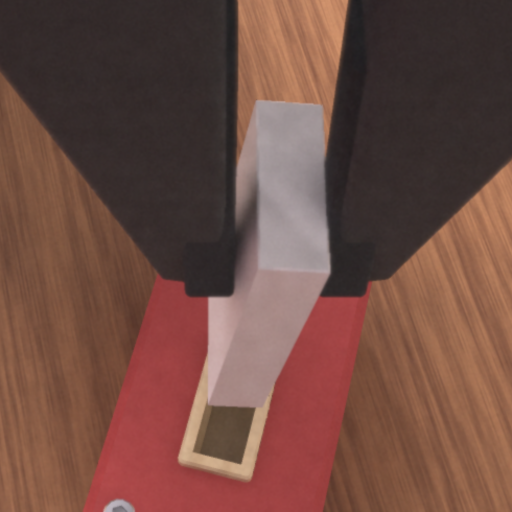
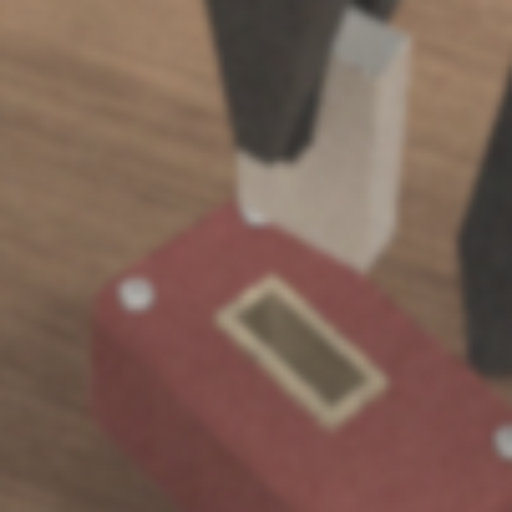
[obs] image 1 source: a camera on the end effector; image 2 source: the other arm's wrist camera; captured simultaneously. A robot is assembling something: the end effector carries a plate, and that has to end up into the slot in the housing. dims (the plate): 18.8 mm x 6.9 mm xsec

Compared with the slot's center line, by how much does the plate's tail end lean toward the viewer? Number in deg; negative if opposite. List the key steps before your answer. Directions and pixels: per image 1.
If it were straight, the plate would be seen about 23° from end-on
It's seen about 23° from end-on
Its tail end leans 23 - 23 = 0°
So: 0
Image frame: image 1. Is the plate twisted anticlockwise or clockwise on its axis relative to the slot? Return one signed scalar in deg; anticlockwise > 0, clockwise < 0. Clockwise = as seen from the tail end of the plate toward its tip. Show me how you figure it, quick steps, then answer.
Across its tip, its midline runs from x=208, y=335 to x=261, y=338
Matched to the slot, that would run from x=208, y=329 to x=260, y=344
So it's rolled about 14° anticlockwise
So: 14
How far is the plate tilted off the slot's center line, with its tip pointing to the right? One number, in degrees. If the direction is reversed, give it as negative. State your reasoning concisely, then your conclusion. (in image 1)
Tip at x=234, y=336
30 mm back along its center line: x=273, y=232
If it were straight, that would be at x=246, y=225
The difference has a component of 27.6 px to the right
At about 9.49 px/mm, that's 27.6 / 9.49 = 2.9 mm
Its tail end leans asin(2.9 / 30) = 6° that way, so its tip points to the left
So: -6
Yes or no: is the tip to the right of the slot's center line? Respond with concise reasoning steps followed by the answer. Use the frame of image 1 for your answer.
Tip at x=234, y=336, slot at x=233, y=397
Gap along the axis ≈ 26.4 mm
Pushed straight in, it lands at x=227, y=406
Its miss has a component of 4.8 px to the left
Scale that way ≈ 6.73 px/mm
Offset = 4.8 / 6.73 = 0.7 mm
So: no
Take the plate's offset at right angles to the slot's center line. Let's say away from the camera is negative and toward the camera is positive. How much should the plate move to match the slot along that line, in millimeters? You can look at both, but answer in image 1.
-1.5 mm
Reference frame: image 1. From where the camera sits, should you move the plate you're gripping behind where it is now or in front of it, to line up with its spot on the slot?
Behind
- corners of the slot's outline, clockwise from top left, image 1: x=225, y=334, x=271, y=345, x=241, y=464, x=192, y=452
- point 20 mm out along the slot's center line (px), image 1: x=239, y=345
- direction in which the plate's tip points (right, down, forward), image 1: [-0.13, 0.45, 0.89]
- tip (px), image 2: x=315, y=219
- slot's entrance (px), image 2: x=301, y=347
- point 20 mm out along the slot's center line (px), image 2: x=316, y=259
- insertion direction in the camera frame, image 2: [0.00, 0.60, 0.80]
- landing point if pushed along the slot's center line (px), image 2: x=296, y=337
